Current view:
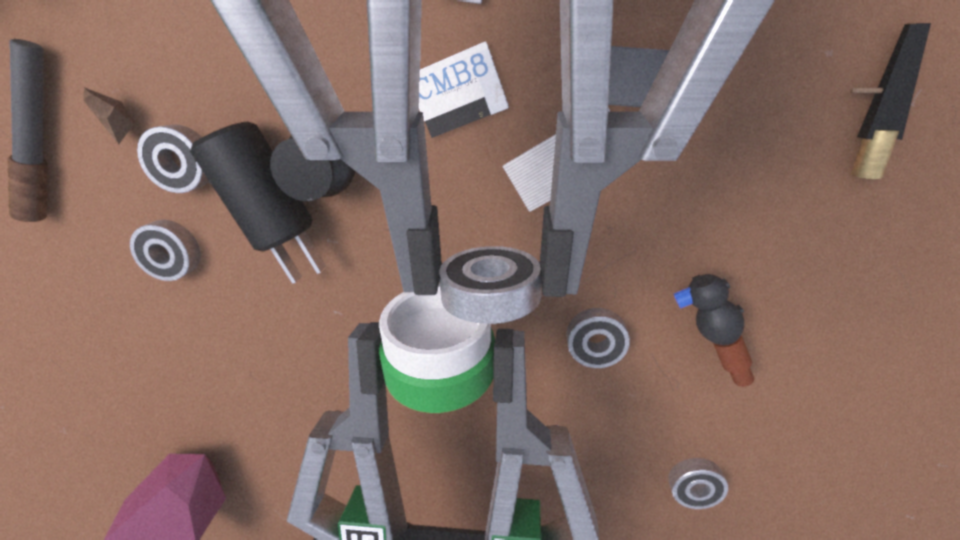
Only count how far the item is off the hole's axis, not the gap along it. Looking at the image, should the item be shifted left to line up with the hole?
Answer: Yes
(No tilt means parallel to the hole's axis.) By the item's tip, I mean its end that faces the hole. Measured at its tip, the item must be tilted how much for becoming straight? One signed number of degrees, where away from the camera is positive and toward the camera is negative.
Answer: +7°
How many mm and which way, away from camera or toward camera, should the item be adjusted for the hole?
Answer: 9.7 mm away from the camera.
